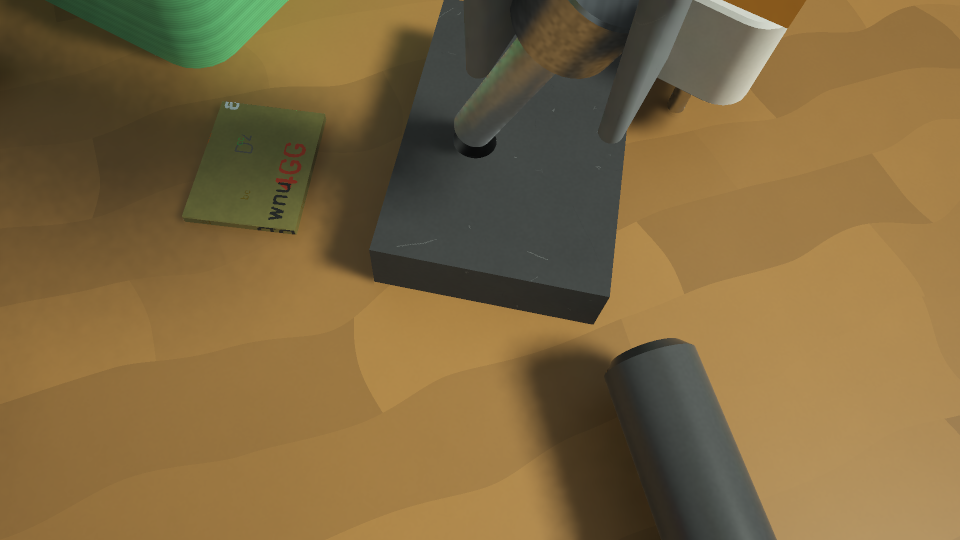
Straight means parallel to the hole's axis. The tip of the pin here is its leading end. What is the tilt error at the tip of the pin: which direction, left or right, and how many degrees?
Left, 18.1°
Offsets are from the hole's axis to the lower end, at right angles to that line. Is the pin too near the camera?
Yes
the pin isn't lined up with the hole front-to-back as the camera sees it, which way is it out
forward, toward the camera
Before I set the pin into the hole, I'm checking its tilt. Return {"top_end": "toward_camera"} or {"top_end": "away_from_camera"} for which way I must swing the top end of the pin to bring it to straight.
{"top_end": "away_from_camera"}
